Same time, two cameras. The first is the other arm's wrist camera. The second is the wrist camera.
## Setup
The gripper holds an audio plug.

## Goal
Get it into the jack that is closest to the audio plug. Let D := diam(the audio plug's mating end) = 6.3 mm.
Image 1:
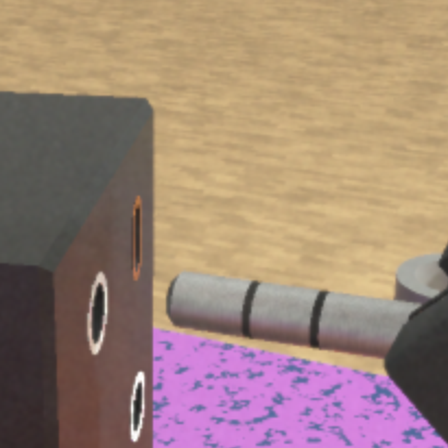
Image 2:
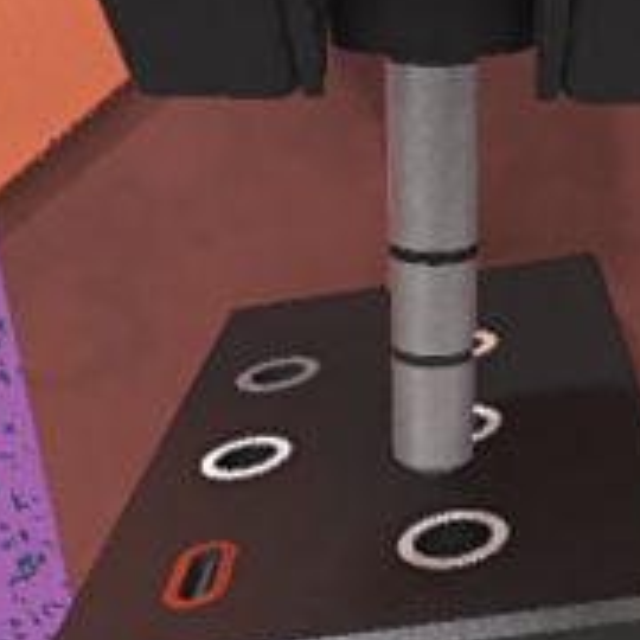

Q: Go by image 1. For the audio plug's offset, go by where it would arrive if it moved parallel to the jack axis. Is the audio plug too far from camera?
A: No

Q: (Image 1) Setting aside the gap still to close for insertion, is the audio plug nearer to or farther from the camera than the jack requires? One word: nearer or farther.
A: nearer

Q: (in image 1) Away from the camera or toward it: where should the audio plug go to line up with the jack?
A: Away from it

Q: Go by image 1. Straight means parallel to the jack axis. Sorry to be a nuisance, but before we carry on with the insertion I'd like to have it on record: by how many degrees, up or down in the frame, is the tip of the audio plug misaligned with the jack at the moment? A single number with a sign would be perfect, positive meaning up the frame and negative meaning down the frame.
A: +3.9°

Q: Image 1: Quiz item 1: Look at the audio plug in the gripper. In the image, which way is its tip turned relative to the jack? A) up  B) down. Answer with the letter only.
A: A

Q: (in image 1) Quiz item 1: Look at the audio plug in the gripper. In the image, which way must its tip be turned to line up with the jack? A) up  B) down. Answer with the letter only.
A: B

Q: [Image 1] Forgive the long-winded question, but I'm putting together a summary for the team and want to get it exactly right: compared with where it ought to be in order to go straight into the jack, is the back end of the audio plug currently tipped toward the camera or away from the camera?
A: Toward

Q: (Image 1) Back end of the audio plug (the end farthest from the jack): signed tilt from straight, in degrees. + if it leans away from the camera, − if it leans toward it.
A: -9.0°

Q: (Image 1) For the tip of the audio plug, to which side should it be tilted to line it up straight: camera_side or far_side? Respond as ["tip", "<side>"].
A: ["tip", "camera_side"]

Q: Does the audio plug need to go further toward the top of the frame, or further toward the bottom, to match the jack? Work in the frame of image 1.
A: Further toward the bottom
